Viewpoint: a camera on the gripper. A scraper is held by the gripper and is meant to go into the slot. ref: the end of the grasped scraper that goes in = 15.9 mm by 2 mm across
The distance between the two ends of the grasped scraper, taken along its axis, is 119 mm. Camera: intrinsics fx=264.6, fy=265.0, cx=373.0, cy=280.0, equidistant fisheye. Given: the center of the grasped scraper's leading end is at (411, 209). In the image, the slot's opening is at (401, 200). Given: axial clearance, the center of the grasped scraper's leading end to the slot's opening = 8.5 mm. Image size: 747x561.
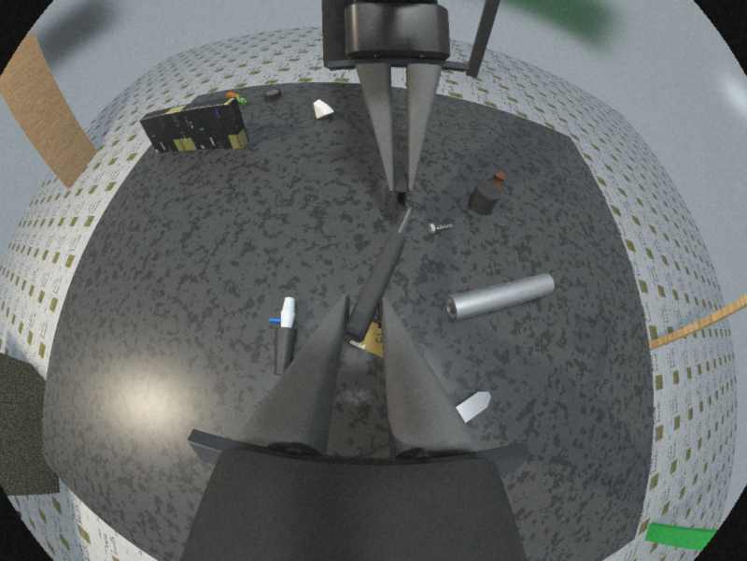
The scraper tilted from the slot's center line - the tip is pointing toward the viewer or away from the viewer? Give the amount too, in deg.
7° away
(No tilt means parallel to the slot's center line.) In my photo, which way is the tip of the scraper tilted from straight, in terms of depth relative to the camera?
Away from the camera
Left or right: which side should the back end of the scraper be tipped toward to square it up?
Right
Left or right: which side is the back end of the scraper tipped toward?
Left
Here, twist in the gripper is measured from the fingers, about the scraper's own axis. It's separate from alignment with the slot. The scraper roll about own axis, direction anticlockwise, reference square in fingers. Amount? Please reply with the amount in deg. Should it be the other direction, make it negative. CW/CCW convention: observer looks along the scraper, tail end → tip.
0
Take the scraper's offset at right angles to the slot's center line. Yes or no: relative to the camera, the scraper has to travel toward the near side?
Yes
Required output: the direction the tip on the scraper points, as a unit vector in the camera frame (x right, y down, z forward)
[0.37, -0.79, 0.48]
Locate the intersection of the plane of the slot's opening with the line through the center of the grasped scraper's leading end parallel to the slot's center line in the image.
(410, 202)
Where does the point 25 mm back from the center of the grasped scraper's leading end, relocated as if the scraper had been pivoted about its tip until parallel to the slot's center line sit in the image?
(413, 232)
